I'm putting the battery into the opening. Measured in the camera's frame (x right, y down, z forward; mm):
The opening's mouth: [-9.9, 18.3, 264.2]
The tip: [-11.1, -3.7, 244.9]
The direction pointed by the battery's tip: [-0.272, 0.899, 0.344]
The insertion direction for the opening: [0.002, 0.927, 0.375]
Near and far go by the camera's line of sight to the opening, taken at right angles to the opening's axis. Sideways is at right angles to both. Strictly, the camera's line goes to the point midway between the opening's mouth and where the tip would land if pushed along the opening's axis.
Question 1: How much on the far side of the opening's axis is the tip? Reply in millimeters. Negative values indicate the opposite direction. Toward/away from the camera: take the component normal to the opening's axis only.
-10
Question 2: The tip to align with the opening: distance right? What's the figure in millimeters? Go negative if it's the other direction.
2
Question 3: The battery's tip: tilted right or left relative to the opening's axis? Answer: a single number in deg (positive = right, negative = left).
-15.9
